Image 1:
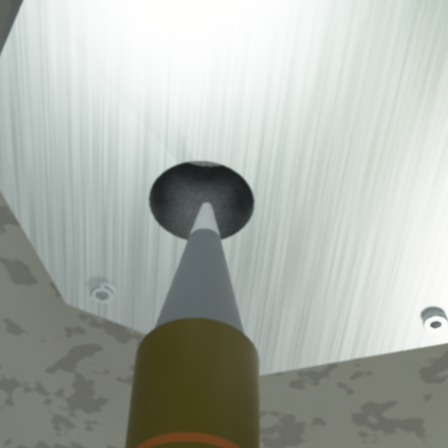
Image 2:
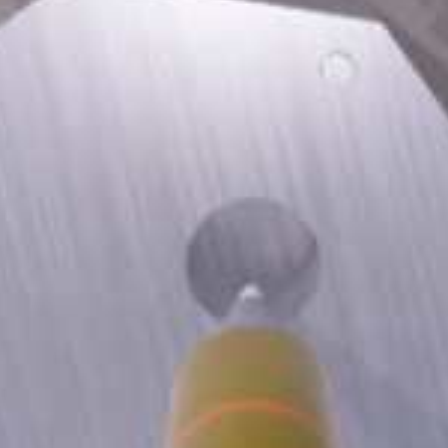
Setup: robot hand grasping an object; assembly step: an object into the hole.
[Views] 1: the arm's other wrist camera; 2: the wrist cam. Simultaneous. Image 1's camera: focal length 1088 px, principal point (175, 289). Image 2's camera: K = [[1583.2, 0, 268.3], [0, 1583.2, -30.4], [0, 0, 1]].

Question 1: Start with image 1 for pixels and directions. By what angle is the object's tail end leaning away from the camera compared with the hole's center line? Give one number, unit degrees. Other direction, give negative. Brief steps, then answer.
If it were straight, the object would be seen about 40° from end-on
It's seen about 37° from end-on
Its tail end leans 40 - 37 = 3° toward the camera, so its leading end points away from the camera
=> -3
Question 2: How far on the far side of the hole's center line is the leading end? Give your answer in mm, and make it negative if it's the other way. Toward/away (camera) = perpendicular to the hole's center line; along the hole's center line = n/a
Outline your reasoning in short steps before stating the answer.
Image 1: leading end at (206, 206), hole at (201, 202)
Image 2: leading end at (251, 291), hole at (253, 264)
Let g be the gap along the axis, d the offset away from image 1's camera, and s the offset to the right in image 1
s ≈ 0.9 mm
In image 1 it looks 0.6 mm out along the axis: 0.64 g + 0.77 d = 0.6
In image 2 it looks 3.3 mm out along the axis: 0.26 g - 0.94 d + 0.2 s = 3.3
Solving: g = 3.7 mm, d = -2.3 mm
=> -2.3
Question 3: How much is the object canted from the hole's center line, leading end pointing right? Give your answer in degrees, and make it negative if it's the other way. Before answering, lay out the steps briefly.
Leading end at (206, 206)
30 mm back along its center line: (199, 336)
If it were straight, that would be at (195, 343)
The difference has a component of 2.6 px right
At about 7.1 px/mm, that's 2.6 / 7.1 = 0.4 mm
Its tail end leans asin(0.4 / 30) = 1° that way, so its leading end points left
=> -1
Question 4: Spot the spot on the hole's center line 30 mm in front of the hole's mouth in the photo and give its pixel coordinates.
(190, 334)
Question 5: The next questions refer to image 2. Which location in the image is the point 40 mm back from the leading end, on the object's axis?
(253, 422)
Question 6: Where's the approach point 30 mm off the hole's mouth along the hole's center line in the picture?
(255, 337)
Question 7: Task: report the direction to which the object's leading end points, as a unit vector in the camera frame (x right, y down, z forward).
[-0.02, -0.13, 0.99]
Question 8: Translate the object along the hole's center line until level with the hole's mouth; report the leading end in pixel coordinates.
(251, 283)
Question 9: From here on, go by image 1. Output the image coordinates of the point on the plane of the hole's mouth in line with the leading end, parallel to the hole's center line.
(207, 192)
